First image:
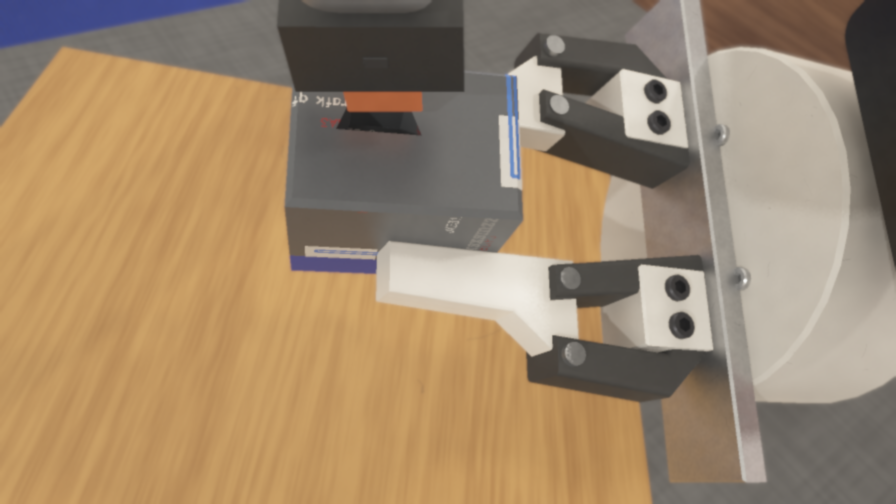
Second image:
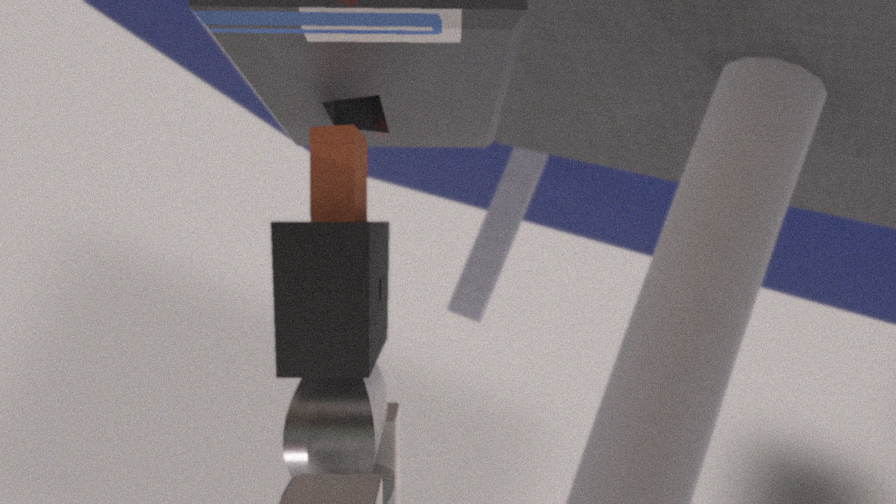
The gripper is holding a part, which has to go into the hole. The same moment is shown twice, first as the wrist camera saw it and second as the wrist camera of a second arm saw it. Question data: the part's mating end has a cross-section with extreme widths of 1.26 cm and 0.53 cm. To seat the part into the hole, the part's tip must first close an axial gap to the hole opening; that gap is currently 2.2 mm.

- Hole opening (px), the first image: [379, 114]
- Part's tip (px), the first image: [385, 98]
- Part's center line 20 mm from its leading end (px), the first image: [375, 27]
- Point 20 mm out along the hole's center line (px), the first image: [391, 48]
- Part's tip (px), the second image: [338, 131]
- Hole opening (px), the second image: [356, 115]
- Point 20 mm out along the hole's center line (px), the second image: [353, 280]
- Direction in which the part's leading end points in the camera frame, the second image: [0.00, -1.00, -0.05]
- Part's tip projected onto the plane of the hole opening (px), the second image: [339, 113]
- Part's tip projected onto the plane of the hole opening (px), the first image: [384, 104]
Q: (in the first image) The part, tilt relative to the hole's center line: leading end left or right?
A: Right
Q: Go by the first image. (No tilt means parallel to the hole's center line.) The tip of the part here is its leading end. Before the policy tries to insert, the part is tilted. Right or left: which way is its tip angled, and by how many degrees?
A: Right, 9 degrees
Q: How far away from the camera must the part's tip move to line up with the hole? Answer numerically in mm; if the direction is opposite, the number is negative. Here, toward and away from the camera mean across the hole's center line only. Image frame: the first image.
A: -2.1
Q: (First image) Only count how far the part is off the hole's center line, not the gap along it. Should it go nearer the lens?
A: Yes
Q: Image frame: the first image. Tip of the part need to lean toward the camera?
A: Yes
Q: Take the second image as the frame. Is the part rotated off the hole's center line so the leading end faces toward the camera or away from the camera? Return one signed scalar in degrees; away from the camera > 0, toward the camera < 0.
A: -9
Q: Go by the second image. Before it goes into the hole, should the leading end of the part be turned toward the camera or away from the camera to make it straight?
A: away
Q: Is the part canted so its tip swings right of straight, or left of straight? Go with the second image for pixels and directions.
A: Left
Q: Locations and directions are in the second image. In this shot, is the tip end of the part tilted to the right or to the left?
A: It's tilted to the left.
